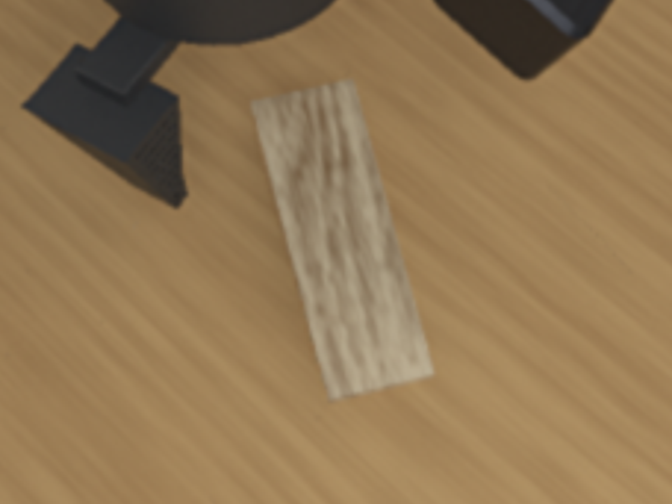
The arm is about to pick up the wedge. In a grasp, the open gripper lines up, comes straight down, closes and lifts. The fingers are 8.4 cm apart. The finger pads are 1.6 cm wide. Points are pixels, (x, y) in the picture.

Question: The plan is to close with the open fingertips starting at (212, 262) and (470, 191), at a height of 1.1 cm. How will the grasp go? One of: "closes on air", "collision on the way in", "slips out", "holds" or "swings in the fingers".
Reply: holds
